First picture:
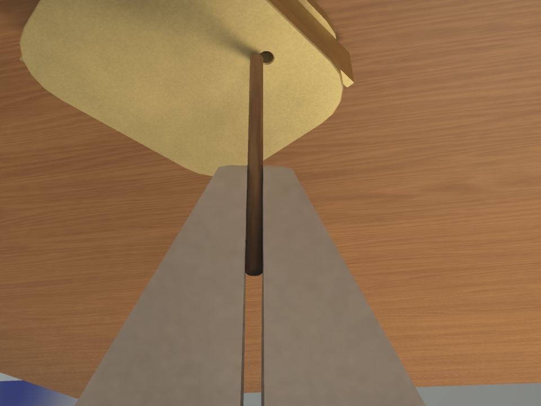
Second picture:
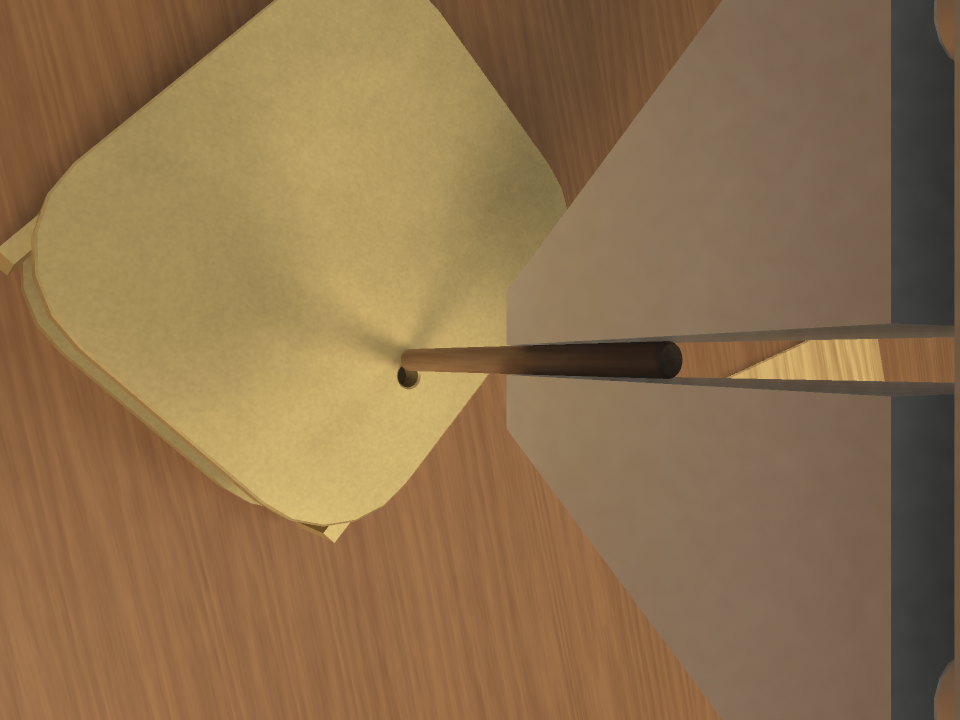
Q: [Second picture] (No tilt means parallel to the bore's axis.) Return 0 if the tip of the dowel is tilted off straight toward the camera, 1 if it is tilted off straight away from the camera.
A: 1

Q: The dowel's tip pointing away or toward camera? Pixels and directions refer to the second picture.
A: away

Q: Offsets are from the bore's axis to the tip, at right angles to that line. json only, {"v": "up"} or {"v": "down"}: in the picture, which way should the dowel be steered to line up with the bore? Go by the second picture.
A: {"v": "down"}
